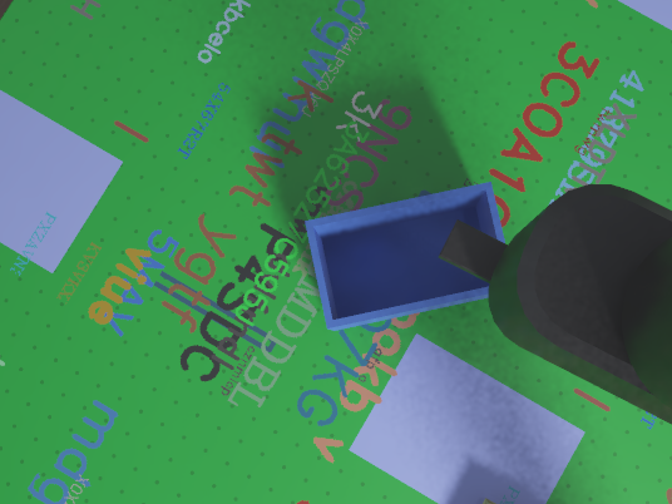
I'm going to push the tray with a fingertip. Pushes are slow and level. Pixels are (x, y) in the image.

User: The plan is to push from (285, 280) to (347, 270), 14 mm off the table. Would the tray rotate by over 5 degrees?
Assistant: No.
